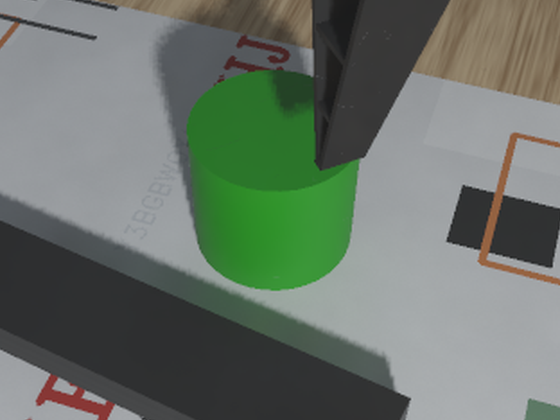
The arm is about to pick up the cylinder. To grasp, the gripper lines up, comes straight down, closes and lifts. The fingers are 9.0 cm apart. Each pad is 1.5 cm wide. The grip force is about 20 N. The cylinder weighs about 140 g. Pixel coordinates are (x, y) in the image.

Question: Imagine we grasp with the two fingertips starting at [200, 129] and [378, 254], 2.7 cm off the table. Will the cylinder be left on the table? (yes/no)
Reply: no
